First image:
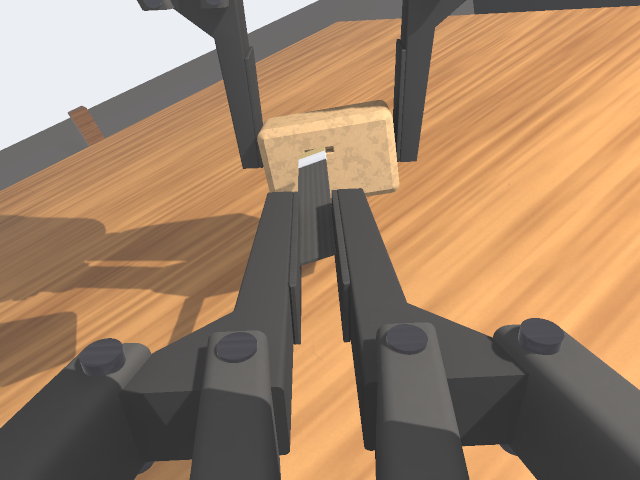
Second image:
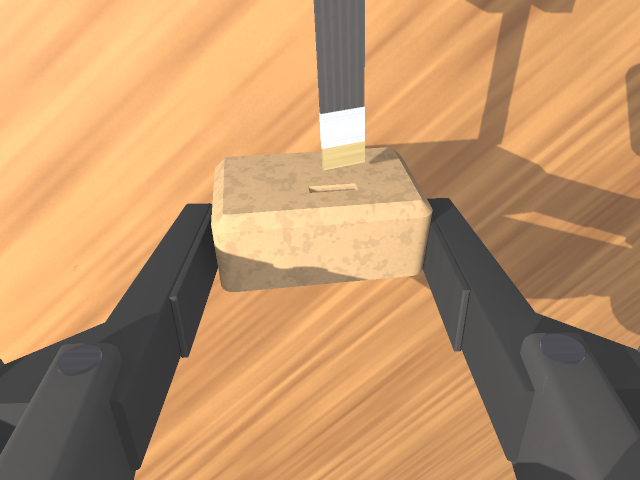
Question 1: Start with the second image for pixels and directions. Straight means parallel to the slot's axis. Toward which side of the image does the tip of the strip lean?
Right
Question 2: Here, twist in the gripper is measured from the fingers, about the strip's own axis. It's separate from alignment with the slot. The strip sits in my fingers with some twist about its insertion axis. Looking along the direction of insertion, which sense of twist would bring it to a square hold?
Clockwise
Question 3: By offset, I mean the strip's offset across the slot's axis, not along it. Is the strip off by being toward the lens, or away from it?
Toward the lens, 2 mm.
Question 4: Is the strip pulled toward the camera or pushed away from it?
pulled
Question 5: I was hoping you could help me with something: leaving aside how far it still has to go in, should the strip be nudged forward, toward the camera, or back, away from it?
back
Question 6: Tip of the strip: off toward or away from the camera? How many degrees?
Toward, 2°
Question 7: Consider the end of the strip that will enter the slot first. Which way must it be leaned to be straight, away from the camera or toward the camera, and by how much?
Away from the camera, 2°
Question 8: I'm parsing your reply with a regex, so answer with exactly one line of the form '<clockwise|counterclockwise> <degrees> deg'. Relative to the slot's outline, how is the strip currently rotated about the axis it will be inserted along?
counterclockwise 10 deg
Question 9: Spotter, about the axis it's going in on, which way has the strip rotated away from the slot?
Counterclockwise
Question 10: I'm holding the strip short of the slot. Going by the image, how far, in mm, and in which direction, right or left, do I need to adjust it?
2 mm, left
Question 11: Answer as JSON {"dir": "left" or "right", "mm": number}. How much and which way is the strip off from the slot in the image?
{"dir": "right", "mm": 2}
